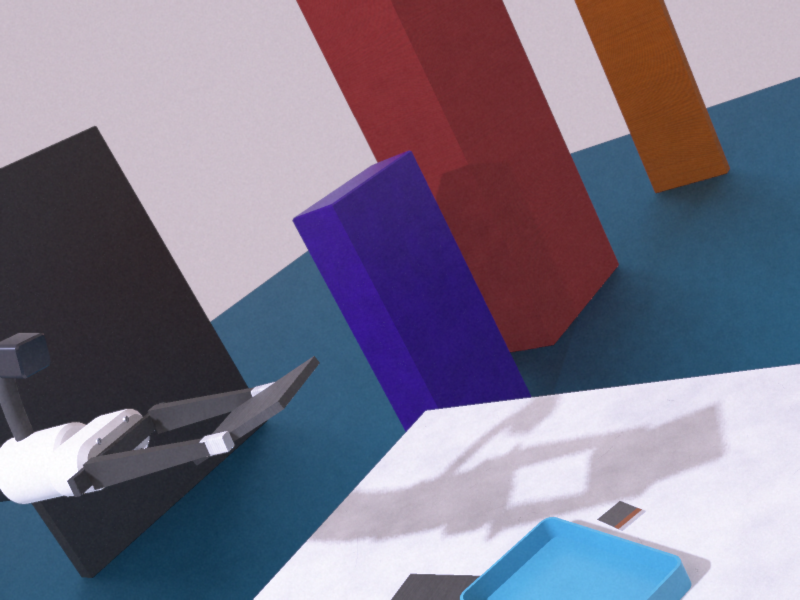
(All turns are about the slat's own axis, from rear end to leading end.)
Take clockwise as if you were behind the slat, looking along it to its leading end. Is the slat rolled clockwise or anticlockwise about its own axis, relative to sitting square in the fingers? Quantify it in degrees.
3 degrees clockwise

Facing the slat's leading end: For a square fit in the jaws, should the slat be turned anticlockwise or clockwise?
Clockwise

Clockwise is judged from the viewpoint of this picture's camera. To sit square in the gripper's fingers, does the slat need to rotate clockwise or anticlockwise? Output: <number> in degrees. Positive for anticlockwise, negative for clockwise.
-3
